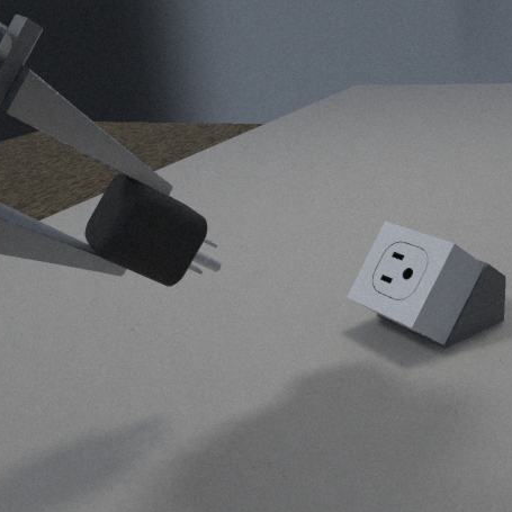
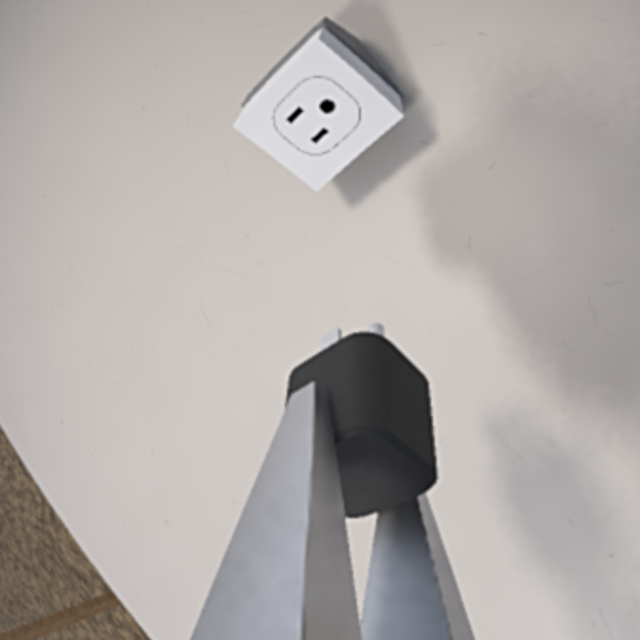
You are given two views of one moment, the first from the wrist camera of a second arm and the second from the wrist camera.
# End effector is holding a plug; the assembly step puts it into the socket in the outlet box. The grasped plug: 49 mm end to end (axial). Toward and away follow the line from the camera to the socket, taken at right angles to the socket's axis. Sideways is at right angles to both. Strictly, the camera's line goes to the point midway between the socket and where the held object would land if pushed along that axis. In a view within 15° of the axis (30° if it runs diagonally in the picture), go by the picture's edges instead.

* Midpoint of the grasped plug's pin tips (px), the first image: (212, 261)
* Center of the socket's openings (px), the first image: (399, 270)
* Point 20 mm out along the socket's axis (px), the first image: (374, 254)
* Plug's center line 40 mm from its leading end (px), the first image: (131, 222)
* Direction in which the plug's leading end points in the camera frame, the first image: [0.67, 0.35, 0.65]
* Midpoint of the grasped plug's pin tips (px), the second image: (359, 337)
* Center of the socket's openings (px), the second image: (316, 116)
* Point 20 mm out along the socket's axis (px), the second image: (312, 134)
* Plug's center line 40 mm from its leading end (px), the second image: (358, 449)
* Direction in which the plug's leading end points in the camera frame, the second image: [0.02, -0.81, 0.59]
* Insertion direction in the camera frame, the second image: [0.02, -0.81, 0.59]
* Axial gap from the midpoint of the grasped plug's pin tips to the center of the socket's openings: 89.7 mm
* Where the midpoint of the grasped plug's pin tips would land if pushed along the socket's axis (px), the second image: (360, 195)
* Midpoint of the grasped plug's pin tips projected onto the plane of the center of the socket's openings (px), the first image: (348, 328)
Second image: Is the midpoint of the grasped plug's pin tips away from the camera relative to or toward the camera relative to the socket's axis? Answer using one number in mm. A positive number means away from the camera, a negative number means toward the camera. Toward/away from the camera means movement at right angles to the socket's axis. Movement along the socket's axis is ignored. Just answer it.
33.4
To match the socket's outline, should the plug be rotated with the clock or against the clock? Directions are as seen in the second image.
against
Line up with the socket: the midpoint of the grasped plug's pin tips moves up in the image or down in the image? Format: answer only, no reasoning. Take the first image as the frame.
Up
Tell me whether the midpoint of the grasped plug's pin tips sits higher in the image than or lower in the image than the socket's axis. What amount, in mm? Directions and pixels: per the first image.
Lower, 37.1 mm
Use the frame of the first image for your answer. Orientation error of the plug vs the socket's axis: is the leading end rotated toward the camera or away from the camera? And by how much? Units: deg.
0 degrees
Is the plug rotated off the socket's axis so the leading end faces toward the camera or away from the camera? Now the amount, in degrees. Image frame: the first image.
0 degrees
